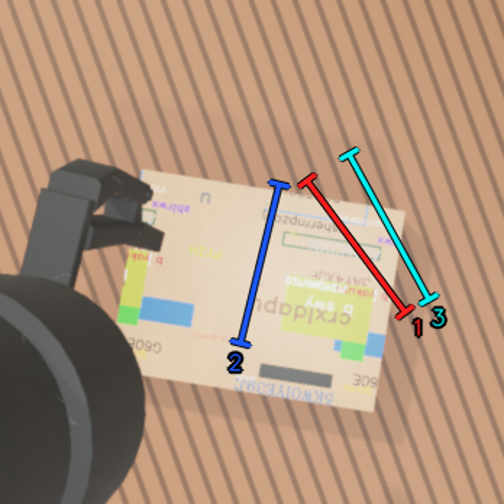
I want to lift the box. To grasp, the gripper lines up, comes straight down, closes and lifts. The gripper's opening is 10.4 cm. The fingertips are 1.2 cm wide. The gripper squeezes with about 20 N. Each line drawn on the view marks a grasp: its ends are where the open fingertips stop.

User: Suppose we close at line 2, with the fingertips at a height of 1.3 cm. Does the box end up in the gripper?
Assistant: No
